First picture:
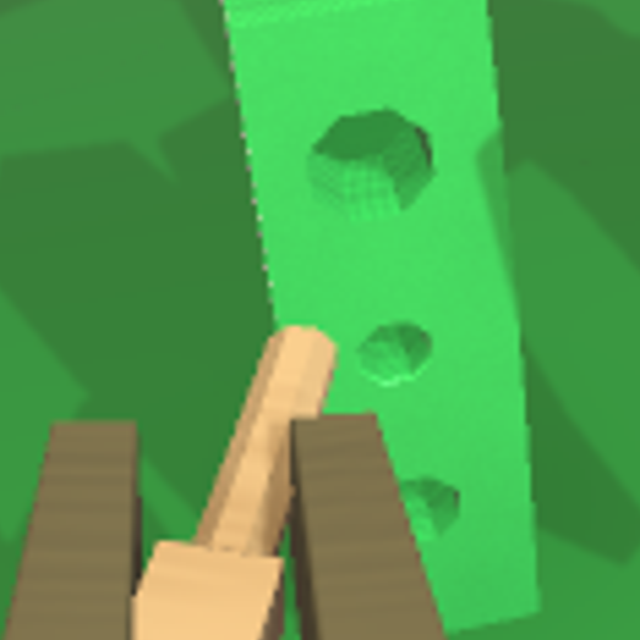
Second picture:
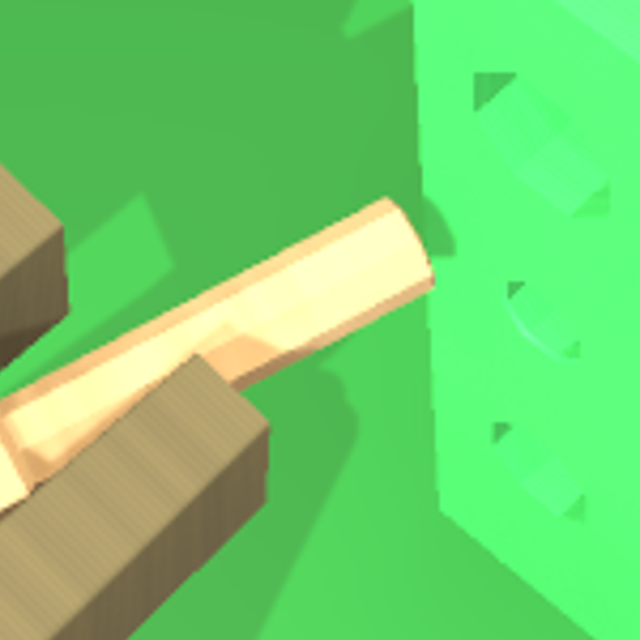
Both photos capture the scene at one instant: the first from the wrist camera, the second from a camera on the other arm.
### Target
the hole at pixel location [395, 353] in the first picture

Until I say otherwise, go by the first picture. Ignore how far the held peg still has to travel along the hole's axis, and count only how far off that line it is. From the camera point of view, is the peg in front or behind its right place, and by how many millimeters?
In front, 6.2 mm
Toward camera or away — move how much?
6.2 mm away from the camera.
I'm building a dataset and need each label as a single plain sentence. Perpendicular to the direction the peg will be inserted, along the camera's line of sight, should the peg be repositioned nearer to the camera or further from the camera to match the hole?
It should be repositioned further from the camera.
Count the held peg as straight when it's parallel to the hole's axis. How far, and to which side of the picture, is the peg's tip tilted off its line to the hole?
18° to the right
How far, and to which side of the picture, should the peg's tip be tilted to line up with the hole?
18° to the left
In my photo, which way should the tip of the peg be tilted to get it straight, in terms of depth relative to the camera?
Away from the camera
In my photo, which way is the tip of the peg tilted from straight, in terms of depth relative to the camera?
Toward the camera
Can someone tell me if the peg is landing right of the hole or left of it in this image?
It's landing left of it.
